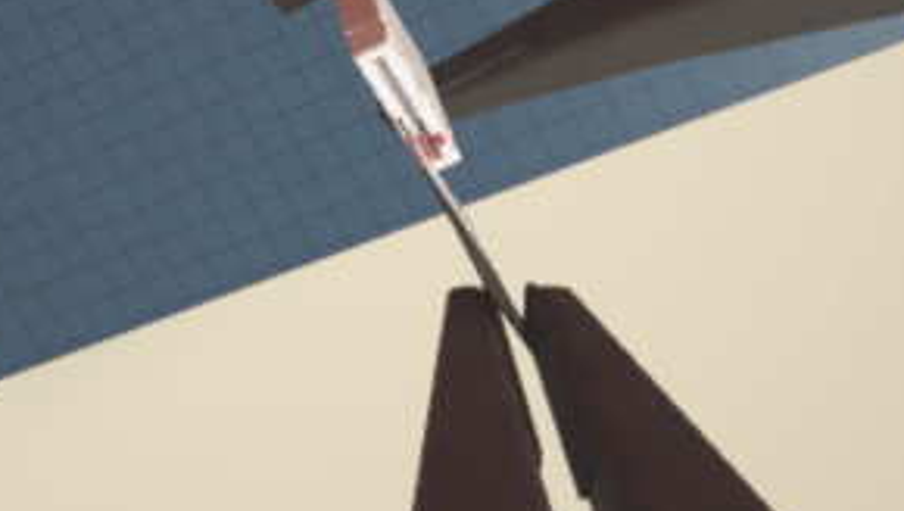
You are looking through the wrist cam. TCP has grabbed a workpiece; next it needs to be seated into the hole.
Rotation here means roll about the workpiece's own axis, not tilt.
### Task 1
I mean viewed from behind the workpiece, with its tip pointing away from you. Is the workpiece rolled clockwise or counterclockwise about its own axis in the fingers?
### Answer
Counterclockwise

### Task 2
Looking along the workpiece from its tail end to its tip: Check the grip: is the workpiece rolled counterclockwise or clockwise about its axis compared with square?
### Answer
Counterclockwise

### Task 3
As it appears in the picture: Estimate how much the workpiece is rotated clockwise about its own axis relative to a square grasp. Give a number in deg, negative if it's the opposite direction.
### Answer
-30.1

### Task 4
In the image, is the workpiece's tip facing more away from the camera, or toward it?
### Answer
Away

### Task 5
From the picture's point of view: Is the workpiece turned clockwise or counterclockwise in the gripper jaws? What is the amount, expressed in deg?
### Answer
Counterclockwise, 30.1°
